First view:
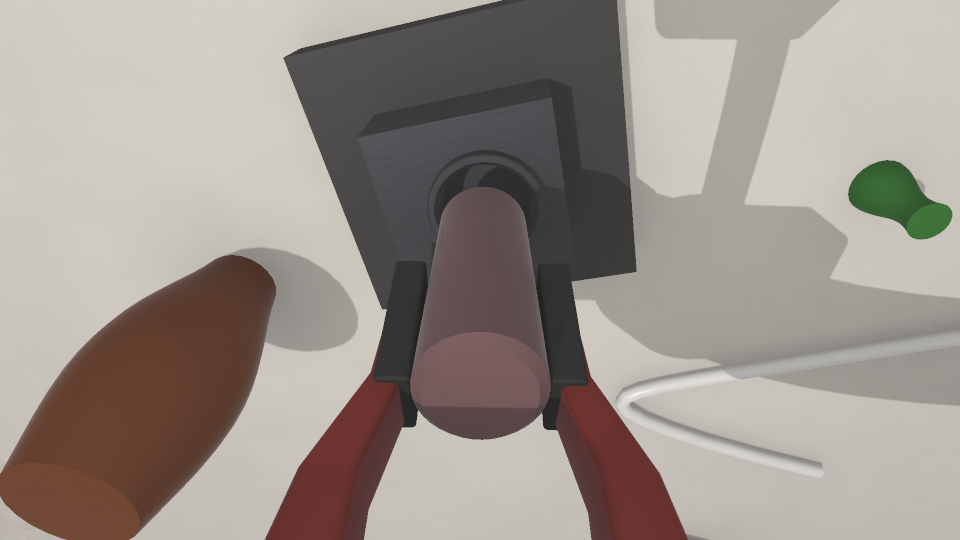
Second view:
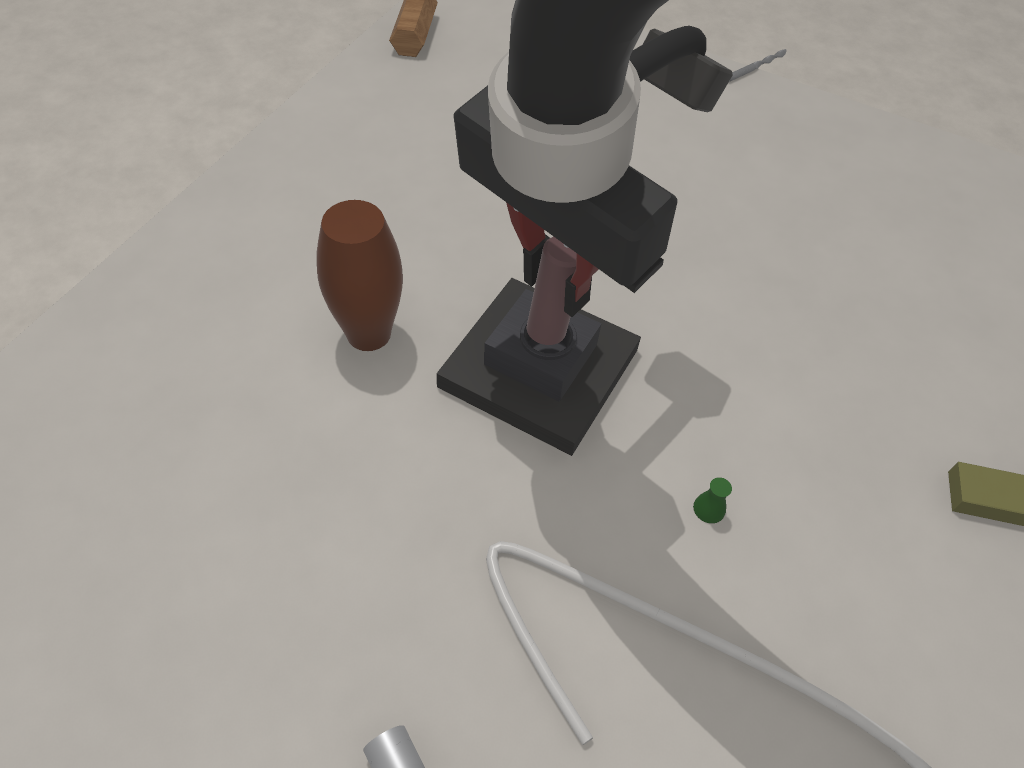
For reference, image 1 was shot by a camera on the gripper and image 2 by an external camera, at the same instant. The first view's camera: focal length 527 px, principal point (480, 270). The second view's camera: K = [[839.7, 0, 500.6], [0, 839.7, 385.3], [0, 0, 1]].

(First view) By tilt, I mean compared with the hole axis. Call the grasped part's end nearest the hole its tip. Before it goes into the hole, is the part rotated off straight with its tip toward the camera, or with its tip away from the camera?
It's rotated with its tip away from the camera.
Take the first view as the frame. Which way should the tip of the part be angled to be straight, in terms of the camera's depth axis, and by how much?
Toward the camera, 4°
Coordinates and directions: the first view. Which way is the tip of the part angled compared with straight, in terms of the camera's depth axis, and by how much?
Away from the camera, 4°
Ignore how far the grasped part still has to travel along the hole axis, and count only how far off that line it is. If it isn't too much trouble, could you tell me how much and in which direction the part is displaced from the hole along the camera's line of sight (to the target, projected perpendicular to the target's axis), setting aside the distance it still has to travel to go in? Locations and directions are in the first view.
2.2 mm away from the camera
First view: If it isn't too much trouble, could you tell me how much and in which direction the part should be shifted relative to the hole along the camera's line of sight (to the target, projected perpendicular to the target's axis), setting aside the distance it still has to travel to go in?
2.2 mm toward the camera
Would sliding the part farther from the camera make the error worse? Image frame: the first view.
Yes
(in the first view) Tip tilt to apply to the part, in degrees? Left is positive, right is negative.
-2°
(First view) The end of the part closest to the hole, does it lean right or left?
It leans left.
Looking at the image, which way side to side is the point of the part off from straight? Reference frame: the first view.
Left
